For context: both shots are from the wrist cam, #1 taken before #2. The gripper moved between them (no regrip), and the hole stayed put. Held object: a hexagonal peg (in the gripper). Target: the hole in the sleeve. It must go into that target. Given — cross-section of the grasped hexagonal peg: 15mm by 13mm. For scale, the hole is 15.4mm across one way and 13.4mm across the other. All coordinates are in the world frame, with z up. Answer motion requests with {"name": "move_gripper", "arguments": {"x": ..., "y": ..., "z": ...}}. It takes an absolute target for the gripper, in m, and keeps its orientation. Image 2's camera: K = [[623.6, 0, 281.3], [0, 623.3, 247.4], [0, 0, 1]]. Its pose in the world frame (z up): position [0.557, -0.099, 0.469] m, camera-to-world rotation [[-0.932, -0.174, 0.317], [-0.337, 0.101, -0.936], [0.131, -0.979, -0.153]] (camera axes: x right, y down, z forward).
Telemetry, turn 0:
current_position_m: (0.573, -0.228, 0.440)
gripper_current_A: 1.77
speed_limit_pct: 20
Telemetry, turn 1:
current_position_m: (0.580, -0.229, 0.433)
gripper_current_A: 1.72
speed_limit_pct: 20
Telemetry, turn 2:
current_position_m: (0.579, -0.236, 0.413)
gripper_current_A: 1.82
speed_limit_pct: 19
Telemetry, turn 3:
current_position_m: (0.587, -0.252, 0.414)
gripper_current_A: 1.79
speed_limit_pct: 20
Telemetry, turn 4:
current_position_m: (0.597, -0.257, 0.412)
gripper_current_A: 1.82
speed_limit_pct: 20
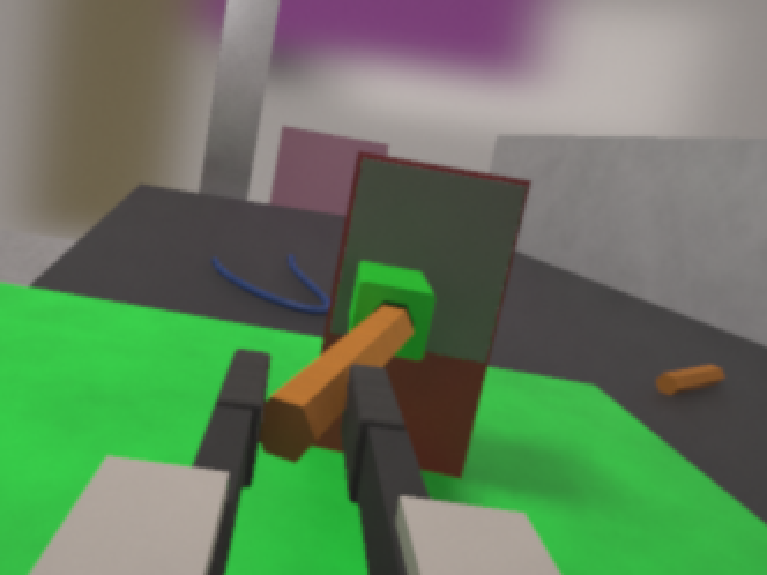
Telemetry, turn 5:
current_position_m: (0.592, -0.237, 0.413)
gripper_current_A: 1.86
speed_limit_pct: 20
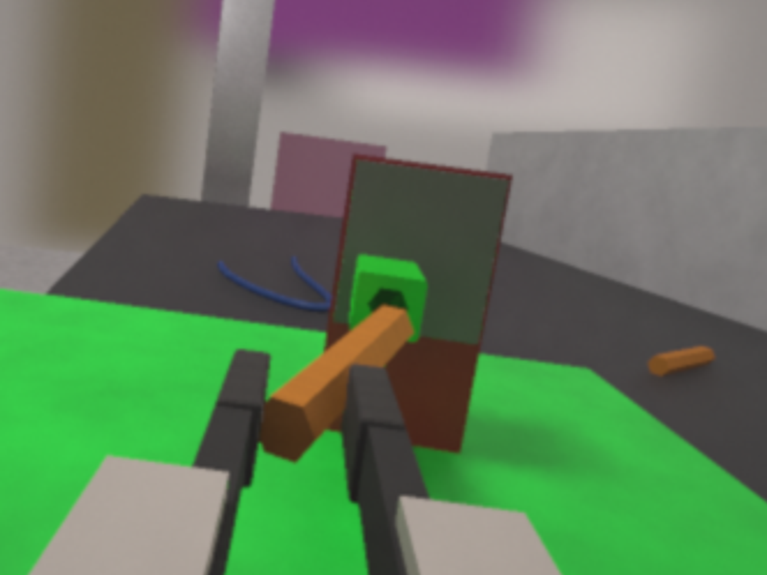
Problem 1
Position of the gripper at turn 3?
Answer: (0.587, -0.252, 0.414)
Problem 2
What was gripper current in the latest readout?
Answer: 1.86 A
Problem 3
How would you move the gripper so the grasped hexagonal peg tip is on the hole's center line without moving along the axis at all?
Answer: {"name": "move_gripper", "arguments": {"x": 0.592, "y": -0.237, "z": 0.414}}
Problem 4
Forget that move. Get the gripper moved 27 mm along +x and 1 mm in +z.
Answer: {"name": "move_gripper", "arguments": {"x": 0.619, "y": -0.237, "z": 0.414}}
